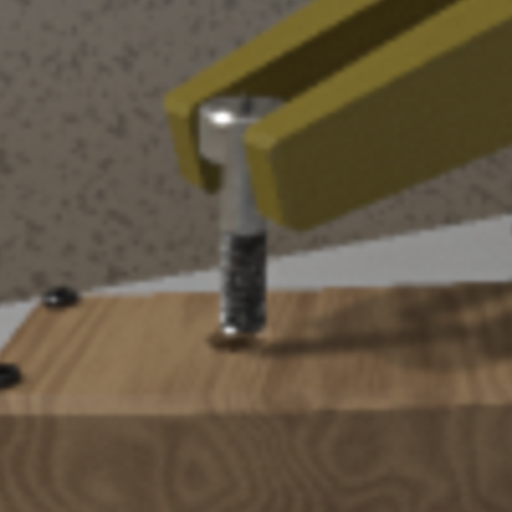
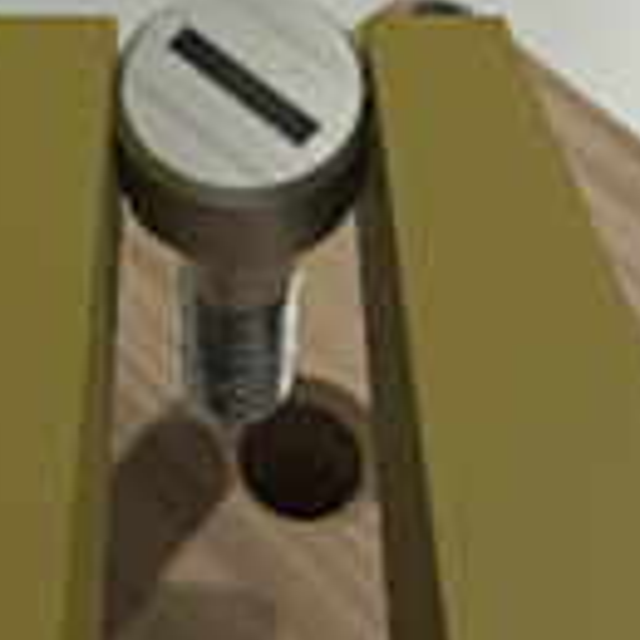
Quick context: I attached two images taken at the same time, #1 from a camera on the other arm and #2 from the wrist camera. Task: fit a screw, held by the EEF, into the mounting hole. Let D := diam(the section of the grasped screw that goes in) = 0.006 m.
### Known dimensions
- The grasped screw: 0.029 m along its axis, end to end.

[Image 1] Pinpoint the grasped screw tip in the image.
(242, 326)
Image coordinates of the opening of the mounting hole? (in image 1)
(242, 338)
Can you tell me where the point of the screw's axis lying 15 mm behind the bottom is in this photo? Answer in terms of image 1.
(244, 214)
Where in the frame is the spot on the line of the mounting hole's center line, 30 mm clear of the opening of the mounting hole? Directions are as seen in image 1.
(221, 112)
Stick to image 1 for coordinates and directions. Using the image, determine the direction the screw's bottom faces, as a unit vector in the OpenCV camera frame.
[-0.07, 0.97, 0.24]
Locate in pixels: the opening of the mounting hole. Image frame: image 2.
(303, 451)
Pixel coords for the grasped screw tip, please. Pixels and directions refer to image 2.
(236, 377)
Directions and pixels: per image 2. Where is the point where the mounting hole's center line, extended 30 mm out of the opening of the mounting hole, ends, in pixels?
(399, 140)
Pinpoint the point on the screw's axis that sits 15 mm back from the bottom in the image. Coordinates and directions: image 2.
(239, 242)
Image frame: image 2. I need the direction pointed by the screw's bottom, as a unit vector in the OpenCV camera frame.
[0.00, 0.62, 0.78]
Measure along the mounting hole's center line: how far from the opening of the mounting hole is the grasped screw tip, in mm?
3.4 mm
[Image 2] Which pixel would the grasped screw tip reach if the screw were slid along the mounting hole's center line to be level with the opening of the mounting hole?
(229, 406)
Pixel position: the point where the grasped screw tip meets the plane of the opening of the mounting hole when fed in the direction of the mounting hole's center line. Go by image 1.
(245, 351)
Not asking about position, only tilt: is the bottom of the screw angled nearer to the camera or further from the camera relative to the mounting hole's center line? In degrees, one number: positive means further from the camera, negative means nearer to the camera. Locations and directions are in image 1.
3.3
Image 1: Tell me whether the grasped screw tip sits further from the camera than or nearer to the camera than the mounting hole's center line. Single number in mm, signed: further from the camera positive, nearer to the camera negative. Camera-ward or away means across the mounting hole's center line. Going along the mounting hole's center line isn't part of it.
-4.8
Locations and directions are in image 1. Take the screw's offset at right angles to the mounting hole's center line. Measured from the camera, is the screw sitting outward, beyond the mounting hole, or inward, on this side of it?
Inward
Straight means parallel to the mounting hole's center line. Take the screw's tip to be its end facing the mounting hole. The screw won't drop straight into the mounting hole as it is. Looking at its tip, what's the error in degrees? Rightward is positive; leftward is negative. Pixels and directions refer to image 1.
-5.7°
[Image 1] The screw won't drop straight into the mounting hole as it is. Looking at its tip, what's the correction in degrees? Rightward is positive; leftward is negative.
+5.7°
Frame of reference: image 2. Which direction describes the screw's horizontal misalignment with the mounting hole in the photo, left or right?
Left
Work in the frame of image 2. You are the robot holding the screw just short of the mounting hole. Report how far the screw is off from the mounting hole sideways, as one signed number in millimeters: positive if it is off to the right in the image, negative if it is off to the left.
-4.6 mm
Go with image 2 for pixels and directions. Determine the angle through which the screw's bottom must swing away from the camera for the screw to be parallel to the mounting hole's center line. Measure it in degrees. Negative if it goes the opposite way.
-4.3
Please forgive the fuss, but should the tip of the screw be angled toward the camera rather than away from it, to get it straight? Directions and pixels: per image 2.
Yes
